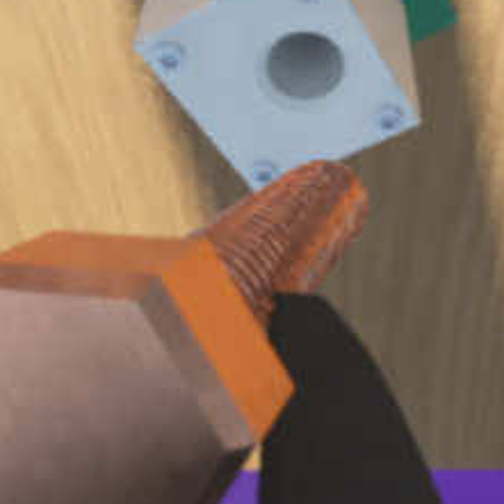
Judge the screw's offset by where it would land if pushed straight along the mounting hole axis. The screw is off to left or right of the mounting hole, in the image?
Right
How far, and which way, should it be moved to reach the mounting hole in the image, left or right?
3.7 mm left
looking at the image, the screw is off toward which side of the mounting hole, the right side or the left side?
the right side
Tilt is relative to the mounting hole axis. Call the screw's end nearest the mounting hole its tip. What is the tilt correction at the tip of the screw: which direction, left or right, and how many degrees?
Left, 15°
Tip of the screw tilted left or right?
Right
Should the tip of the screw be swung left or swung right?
It should be swung left.
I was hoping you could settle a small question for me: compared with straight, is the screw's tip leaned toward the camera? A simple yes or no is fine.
No
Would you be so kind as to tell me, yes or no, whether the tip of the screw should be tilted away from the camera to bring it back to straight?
No
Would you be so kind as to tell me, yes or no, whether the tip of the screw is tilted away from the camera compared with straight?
Yes
